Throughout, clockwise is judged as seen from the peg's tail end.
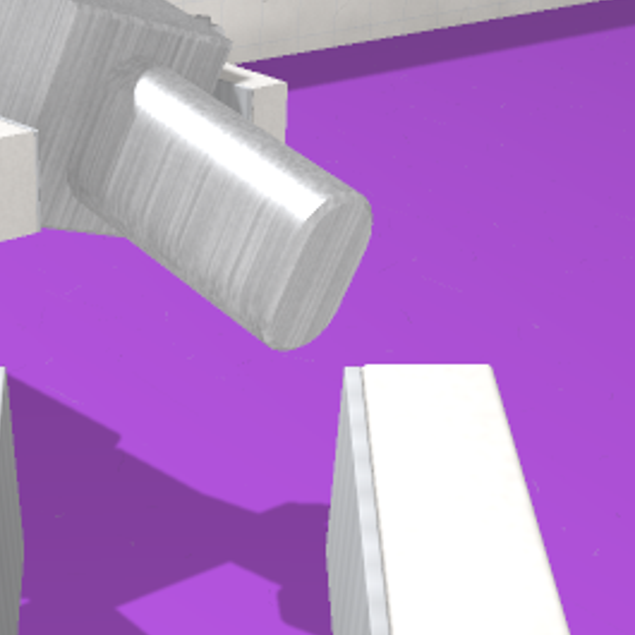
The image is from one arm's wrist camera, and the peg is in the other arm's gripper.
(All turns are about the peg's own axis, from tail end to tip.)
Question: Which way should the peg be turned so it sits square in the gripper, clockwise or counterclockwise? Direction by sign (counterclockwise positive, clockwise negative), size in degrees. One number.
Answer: -18
